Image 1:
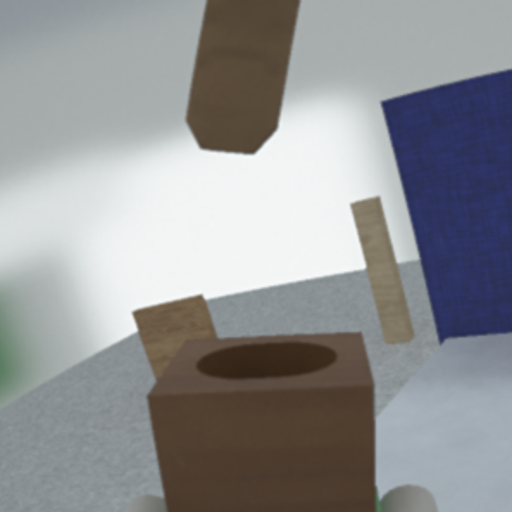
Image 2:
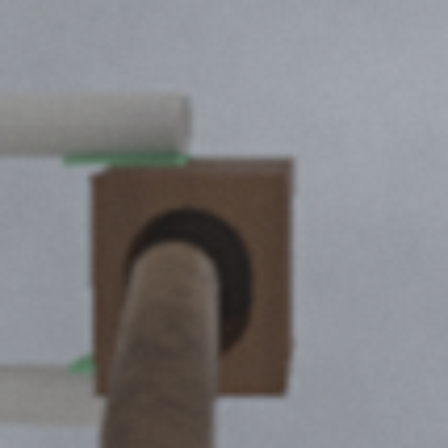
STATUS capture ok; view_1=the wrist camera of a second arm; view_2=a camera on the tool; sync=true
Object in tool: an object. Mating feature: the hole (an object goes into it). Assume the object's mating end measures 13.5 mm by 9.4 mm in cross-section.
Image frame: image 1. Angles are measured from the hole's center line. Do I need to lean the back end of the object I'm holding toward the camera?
Yes.
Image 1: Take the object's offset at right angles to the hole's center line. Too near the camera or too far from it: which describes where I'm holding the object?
Too far from it.
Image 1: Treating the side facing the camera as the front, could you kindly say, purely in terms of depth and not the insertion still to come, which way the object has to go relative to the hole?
Toward the front
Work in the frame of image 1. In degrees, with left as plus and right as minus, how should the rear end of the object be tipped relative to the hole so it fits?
+10°
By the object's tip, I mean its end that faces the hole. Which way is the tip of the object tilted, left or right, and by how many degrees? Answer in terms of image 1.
Left, 10 degrees
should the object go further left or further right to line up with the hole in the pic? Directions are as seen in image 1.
further right
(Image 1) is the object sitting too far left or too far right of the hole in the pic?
too far left
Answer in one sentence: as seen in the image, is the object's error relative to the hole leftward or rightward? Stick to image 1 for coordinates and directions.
Its error is leftward.
